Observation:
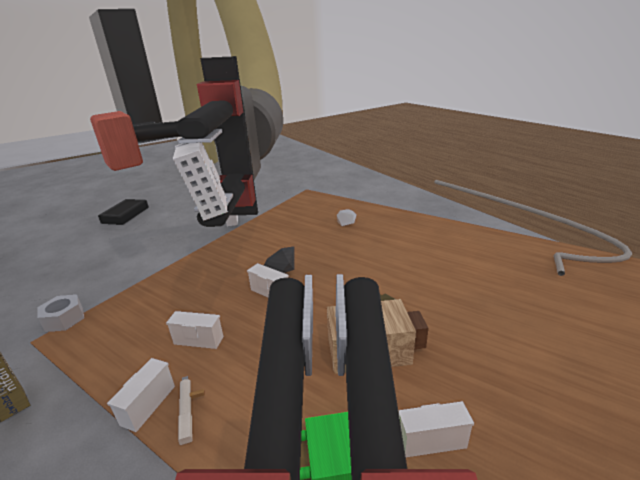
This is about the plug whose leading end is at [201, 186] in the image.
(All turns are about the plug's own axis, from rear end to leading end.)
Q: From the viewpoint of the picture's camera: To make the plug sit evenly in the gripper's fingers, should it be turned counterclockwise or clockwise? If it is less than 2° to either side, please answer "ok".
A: clockwise

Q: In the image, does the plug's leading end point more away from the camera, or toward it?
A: toward

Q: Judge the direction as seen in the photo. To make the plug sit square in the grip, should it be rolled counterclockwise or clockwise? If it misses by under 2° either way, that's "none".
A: clockwise
